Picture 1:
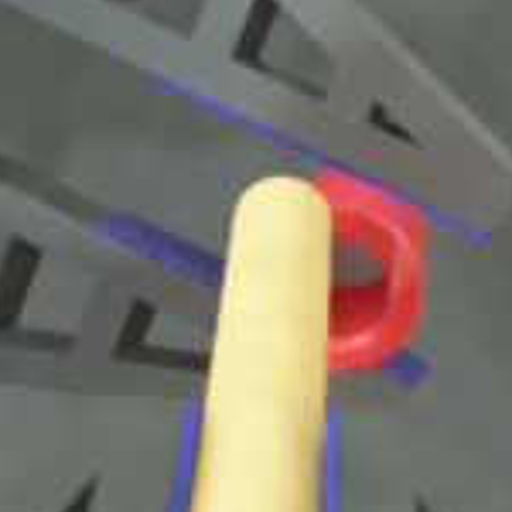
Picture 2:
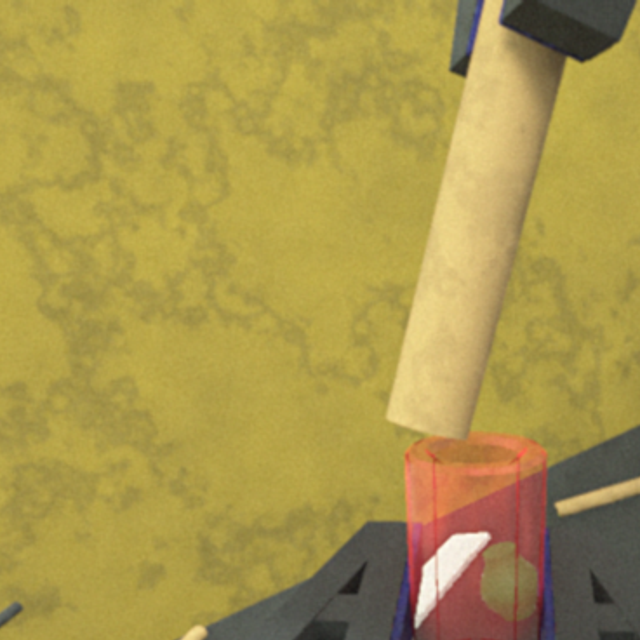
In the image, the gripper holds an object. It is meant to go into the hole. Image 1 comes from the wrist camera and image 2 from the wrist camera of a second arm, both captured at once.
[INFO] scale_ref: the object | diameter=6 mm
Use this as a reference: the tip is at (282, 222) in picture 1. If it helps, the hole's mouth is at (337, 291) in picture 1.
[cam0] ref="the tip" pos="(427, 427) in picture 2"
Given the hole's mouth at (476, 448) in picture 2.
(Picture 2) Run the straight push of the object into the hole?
No. Tilt the object's back end 15.3 deg to the left and 8.6 deg nearer to the camera, pivoting on its tip. Shift the object 3.6 mm to the right and 4.7 mm further from the camera. Then guide it straight in.
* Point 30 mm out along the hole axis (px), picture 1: (296, 423)
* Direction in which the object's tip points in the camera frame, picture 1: [0.05, -0.55, 0.83]
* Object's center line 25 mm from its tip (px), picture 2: (520, 55)
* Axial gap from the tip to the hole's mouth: 2.9 mm
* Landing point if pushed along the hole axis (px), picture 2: (428, 466)
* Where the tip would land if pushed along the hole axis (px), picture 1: (287, 214)

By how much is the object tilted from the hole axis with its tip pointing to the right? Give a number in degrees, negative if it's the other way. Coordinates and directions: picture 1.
-3.0

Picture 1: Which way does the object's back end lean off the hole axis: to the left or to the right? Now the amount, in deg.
Right, 3.0 deg
